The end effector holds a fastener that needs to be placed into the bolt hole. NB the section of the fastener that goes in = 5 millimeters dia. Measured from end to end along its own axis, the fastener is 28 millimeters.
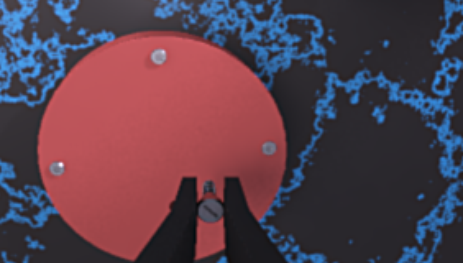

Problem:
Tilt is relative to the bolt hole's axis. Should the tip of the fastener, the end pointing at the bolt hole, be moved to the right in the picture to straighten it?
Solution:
No
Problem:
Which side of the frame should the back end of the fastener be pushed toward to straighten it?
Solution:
Right
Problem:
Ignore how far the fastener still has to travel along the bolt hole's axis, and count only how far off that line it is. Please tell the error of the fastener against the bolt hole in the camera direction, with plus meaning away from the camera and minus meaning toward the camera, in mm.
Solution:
-12 mm
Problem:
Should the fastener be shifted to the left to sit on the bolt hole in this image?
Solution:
Yes
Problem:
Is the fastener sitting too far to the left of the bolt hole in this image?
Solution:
No
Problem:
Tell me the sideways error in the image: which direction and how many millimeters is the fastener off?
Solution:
Right, 15 mm
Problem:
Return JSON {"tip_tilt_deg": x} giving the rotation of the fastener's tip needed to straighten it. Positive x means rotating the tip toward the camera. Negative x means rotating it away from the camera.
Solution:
{"tip_tilt_deg": 6}
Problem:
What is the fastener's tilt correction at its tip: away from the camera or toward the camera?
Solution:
The tip needs 6° toward the camera.
